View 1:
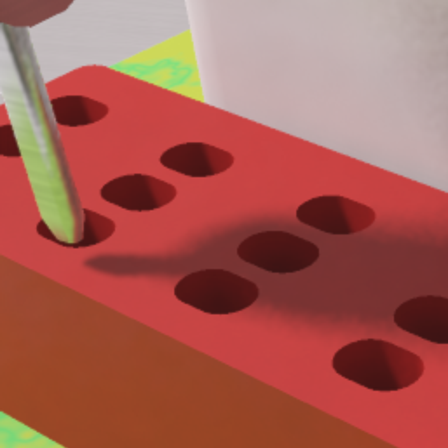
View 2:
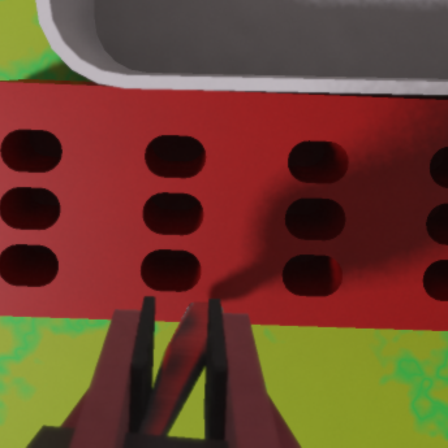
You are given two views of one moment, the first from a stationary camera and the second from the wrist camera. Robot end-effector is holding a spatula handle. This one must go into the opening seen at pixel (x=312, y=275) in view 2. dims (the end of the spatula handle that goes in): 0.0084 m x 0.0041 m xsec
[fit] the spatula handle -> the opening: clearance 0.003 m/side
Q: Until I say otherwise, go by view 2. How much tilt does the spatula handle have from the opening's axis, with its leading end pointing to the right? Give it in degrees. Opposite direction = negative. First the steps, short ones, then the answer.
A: Leading end at (207, 307)
50 mm back along its center line: (176, 378)
If it were straight, that would be at (212, 392)
The difference has a component of 30.7 px to the left
At about 5.88 px/mm, that's 30.7 / 5.88 = 5.2 mm
Its tail end leans asin(5.2 / 50) = 6° that way, so its leading end points to the right
=> 6
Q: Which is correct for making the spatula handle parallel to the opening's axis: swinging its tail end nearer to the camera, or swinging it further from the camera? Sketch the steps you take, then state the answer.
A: Leading end at (207, 307)
50 mm back along its center line: (176, 378)
If it were straight, that would be at (212, 392)
The difference has a component of 22.9 px nearer to the camera
At about 5.73 px/mm, that's 22.9 / 5.73 = 4.0 mm
Its tail end leans asin(4.0 / 50) = 5° that way, so its leading end points further from the camera
=> Further
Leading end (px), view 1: (69, 238)
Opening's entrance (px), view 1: (216, 291)
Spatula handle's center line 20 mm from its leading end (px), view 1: (32, 120)
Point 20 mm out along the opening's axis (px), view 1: (193, 179)
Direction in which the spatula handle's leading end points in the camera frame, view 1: [0.11, 0.84, 0.53]
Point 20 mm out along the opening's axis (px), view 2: (326, 299)
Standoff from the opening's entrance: 4.8 mm
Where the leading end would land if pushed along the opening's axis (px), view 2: (206, 301)
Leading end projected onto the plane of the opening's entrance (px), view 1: (76, 263)
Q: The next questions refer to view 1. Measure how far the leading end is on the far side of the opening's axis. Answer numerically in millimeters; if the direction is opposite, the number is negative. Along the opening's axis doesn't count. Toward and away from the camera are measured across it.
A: 16.4
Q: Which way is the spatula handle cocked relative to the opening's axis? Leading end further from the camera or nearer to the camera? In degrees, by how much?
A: 7° nearer
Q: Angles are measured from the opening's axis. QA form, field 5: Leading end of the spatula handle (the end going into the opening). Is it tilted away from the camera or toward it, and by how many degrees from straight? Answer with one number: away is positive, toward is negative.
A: -7°
